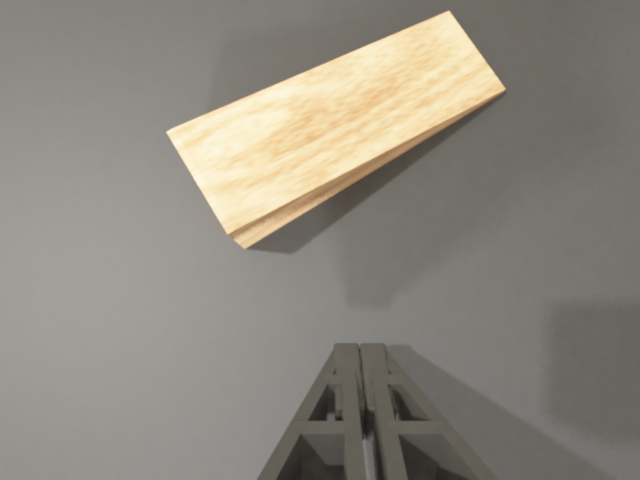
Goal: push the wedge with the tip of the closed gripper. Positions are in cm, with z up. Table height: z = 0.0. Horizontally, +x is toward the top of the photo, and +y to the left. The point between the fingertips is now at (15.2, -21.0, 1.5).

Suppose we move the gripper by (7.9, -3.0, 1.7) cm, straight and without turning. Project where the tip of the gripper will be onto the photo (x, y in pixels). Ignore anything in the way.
(472, 63)

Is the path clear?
Yes.

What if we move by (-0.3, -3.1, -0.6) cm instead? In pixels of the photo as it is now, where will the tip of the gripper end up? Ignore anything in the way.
(463, 367)
